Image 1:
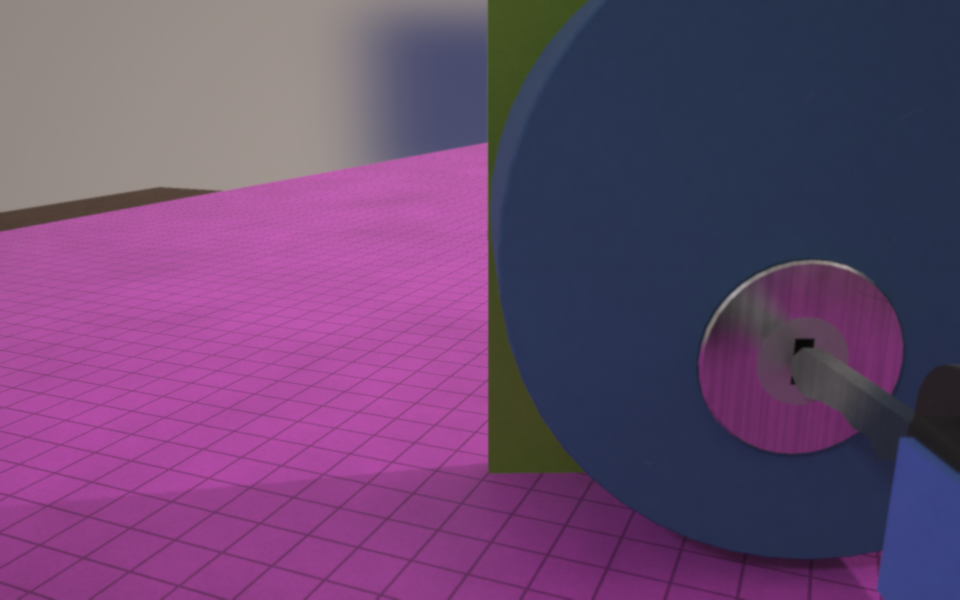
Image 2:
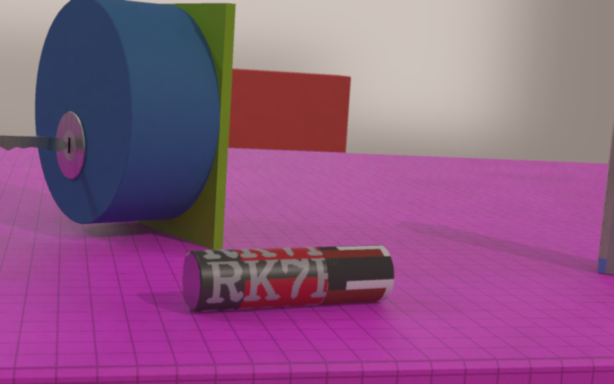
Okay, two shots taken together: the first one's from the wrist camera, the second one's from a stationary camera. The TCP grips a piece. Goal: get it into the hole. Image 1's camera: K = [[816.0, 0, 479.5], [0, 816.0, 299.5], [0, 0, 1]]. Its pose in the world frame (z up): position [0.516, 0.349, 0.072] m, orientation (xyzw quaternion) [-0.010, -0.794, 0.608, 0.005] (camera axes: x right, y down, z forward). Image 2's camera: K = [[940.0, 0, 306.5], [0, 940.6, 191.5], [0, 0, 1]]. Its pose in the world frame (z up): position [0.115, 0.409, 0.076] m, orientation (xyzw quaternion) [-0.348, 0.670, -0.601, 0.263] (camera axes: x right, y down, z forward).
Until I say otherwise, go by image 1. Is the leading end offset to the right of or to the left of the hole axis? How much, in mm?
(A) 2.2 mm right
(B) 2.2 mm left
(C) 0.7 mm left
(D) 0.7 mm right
C
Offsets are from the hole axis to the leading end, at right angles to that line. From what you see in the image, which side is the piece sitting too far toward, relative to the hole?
The left
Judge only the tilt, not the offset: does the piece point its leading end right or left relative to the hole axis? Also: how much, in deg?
0 deg
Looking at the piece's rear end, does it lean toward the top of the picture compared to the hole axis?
Yes
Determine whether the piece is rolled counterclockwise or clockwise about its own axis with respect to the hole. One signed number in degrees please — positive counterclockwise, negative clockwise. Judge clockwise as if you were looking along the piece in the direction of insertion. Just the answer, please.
-1
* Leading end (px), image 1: (800, 364)
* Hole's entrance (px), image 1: (802, 361)
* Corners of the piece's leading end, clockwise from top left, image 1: (791, 357), (809, 357), (808, 371), (790, 371)
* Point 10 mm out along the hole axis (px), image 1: (834, 389)
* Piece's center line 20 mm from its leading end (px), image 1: (873, 420)
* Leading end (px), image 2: (66, 145)
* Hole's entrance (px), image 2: (69, 145)
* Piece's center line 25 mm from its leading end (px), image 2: (5, 143)
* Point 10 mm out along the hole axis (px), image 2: (45, 145)
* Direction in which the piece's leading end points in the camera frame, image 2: [0.78, 0.00, 0.62]
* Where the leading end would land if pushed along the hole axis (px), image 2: (68, 145)
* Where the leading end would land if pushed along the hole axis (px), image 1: (797, 362)
